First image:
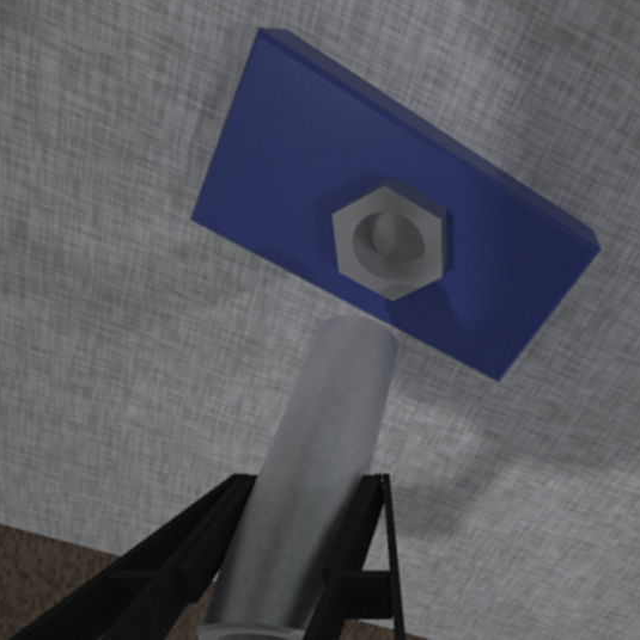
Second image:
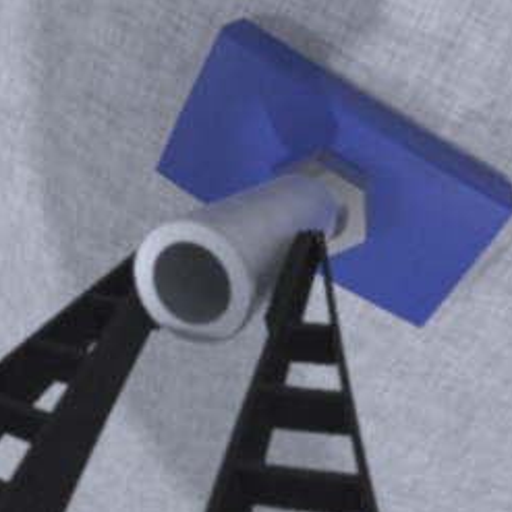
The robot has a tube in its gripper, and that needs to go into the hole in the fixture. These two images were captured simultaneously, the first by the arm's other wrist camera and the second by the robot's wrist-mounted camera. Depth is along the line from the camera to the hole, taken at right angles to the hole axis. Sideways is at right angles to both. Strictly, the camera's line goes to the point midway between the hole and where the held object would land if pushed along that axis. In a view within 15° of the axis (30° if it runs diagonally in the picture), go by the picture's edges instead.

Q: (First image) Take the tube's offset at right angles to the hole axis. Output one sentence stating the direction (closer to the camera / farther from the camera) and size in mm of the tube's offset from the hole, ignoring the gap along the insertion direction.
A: The tube is 14.7 mm farther from the camera.

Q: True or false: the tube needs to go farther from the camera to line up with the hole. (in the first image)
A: False

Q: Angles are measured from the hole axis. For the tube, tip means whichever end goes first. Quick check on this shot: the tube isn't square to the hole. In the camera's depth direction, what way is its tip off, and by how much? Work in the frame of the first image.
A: Toward the camera, 15°

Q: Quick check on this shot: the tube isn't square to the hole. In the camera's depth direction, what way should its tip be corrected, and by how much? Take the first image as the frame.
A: Away from the camera, 15°

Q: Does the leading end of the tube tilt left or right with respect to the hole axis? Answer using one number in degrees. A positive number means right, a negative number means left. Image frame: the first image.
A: -8
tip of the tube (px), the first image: (357, 343)
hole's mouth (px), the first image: (388, 246)
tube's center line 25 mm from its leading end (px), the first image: (331, 427)
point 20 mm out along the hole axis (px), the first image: (372, 273)
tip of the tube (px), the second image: (297, 212)
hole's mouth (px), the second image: (316, 213)
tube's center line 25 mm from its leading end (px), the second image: (269, 231)
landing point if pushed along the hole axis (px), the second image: (322, 169)
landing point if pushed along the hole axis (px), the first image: (383, 294)
